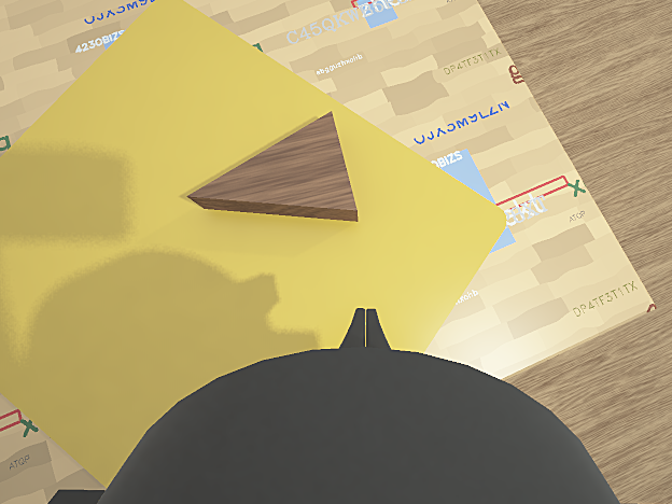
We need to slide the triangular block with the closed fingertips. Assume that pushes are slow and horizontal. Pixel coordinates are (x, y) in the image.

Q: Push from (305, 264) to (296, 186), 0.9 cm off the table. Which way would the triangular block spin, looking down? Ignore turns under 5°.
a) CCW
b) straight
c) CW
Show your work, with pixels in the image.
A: In the image, it goes mostly up.
The center of mass is at (296, 179).
The push's line passes through the center of mass.
Pushing up, through the center of mass, slides it with almost no turn.
Answer: b
